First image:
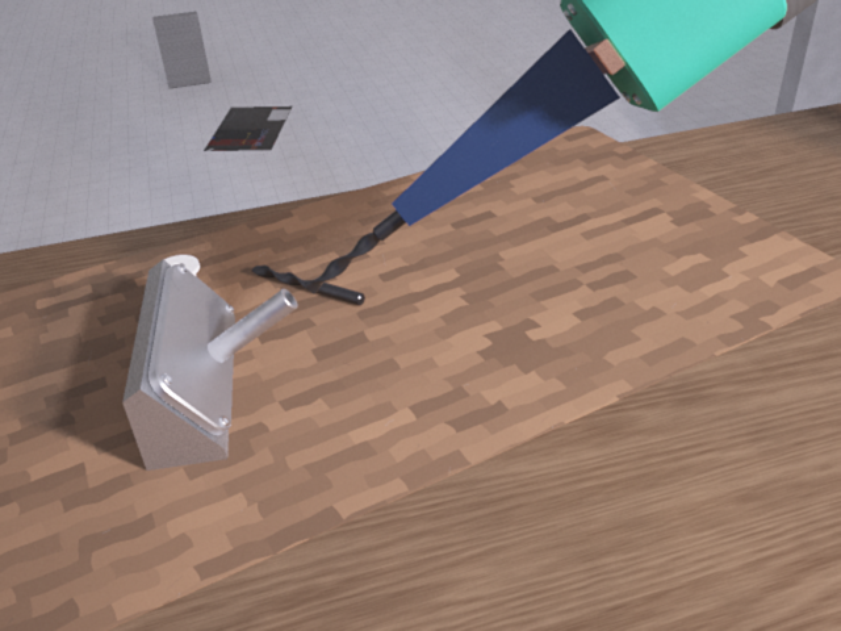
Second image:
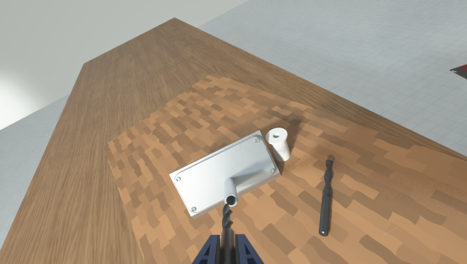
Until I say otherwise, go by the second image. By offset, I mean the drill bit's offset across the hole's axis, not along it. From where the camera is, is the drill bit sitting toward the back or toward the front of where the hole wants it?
back
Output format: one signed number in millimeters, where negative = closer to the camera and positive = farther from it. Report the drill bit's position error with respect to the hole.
1
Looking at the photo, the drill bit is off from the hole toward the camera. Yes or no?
No
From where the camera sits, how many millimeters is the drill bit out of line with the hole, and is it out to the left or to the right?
3 mm, to the left
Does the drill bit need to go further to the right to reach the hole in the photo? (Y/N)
Y
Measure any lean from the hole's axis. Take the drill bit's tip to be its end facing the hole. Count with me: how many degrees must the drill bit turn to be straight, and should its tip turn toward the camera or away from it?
2 degrees, toward the camera.
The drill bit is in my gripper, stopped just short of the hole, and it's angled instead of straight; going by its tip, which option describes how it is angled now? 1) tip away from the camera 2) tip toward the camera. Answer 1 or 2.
1
